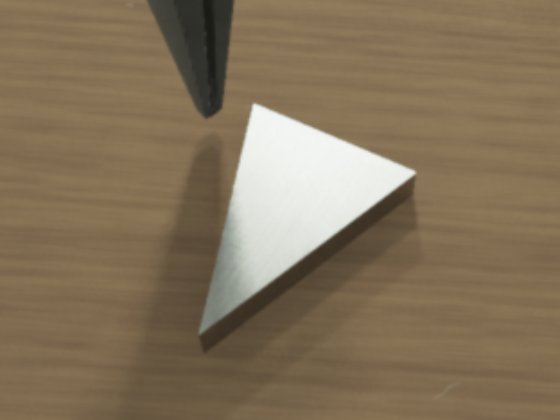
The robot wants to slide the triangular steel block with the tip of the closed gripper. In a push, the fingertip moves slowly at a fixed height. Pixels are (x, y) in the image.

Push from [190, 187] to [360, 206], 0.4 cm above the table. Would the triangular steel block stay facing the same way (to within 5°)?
No
